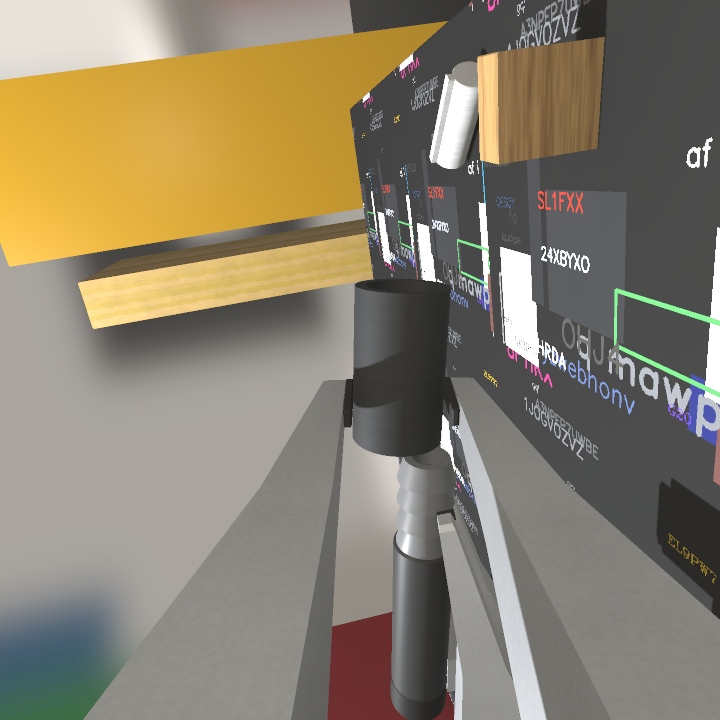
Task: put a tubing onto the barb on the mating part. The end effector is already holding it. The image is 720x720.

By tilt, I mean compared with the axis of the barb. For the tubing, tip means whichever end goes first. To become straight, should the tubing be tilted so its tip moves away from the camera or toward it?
It should be tilted so its tip moves away from the camera.

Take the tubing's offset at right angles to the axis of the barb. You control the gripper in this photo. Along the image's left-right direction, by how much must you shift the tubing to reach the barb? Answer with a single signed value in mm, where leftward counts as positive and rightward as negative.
-8.4 mm

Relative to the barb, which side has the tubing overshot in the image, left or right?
Left

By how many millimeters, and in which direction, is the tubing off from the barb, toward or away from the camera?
12.9 mm toward the camera

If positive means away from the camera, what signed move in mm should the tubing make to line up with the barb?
+12.9 mm

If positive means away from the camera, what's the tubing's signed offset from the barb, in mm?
-12.9 mm
